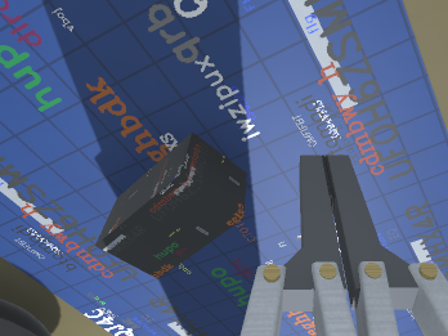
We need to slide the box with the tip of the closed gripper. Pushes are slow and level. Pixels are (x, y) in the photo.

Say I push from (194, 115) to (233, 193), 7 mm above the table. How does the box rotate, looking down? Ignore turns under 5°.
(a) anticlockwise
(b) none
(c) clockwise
c
